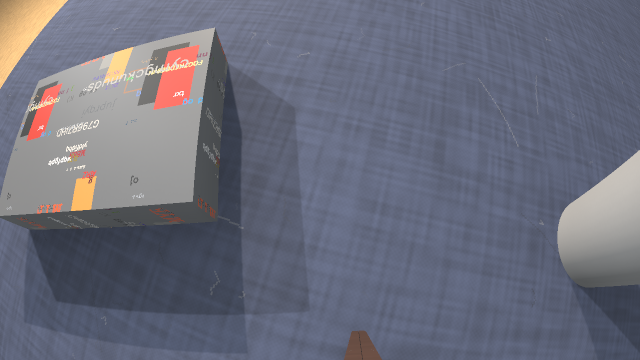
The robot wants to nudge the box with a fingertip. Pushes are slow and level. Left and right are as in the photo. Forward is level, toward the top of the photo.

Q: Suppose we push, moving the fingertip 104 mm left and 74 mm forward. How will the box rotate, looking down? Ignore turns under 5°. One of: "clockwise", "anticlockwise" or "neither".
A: anticlockwise
